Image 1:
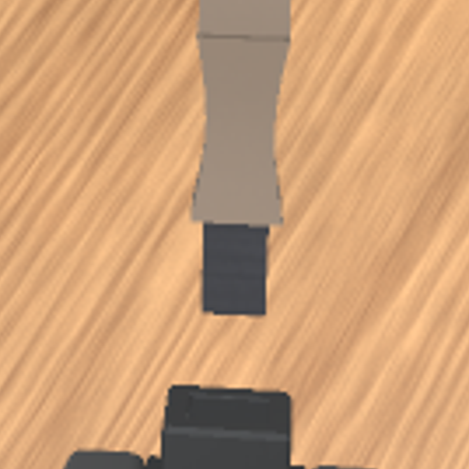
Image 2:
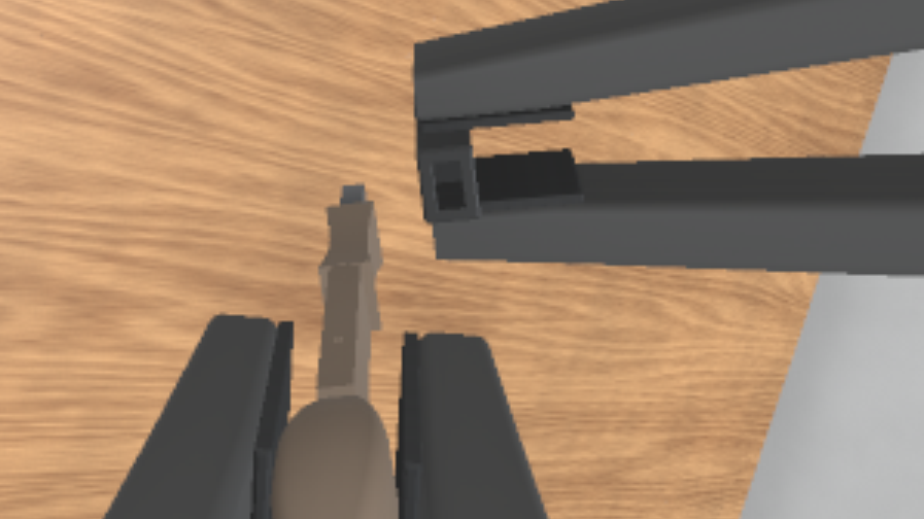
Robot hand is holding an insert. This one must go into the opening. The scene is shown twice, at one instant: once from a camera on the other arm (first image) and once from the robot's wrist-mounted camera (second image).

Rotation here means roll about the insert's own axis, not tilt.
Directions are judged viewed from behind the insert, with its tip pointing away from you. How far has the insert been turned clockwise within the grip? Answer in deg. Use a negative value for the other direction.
-12

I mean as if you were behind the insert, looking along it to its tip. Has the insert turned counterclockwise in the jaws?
Yes

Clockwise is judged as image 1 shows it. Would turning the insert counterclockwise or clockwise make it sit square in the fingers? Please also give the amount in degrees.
Clockwise, 12°
